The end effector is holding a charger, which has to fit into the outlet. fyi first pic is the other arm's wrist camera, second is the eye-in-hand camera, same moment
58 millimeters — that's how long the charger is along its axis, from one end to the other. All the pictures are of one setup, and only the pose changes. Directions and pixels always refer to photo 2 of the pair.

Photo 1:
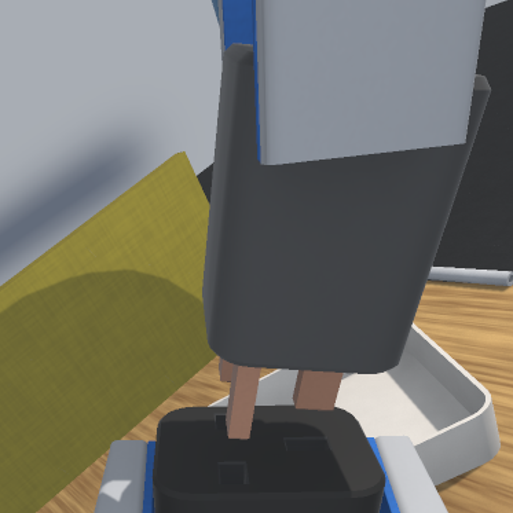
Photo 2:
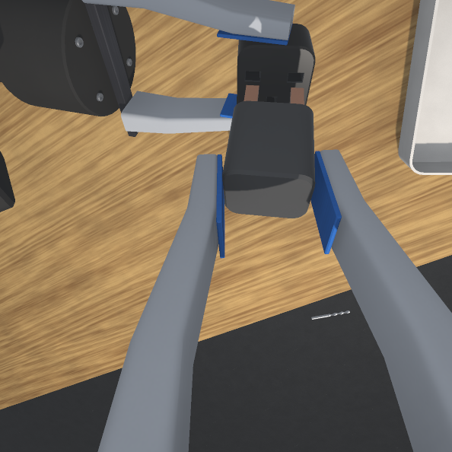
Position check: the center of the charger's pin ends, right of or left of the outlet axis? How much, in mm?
0.2 mm right
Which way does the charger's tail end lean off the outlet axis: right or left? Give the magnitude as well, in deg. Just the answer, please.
5 deg left
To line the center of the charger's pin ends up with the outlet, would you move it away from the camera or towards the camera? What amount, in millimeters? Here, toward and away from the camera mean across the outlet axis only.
0.2 mm towards
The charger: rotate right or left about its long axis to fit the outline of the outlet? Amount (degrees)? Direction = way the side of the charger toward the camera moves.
2 deg right
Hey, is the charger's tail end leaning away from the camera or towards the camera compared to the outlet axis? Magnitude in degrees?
5 deg away

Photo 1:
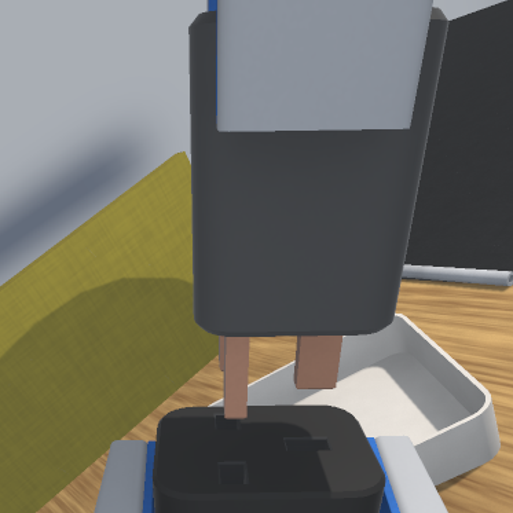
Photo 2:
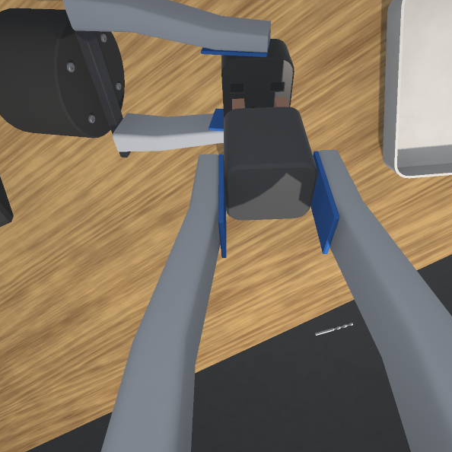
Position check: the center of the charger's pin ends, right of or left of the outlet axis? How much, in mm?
0.0 mm
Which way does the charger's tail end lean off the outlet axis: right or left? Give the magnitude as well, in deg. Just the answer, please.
0 deg
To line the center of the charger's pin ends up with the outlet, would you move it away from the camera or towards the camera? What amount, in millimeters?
0.0 mm
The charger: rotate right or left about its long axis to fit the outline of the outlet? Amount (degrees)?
0 deg
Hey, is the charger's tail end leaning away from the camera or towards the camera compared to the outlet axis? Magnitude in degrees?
0 deg
